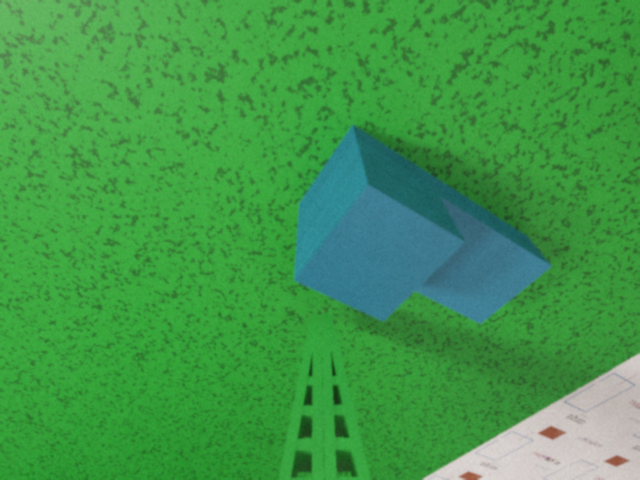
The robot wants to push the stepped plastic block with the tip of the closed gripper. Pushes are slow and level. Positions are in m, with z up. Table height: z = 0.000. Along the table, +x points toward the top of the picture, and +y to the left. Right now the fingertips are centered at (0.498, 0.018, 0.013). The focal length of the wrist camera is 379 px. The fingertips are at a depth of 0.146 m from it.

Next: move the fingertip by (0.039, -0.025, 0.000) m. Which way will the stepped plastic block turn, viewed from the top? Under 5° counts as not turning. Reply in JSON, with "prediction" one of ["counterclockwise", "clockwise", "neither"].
{"prediction": "neither"}
